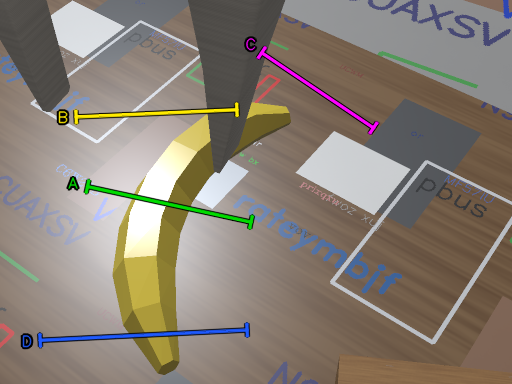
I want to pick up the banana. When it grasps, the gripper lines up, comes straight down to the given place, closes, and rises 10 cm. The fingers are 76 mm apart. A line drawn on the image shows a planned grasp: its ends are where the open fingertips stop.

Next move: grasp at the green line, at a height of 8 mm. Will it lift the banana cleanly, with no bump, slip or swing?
Yes.
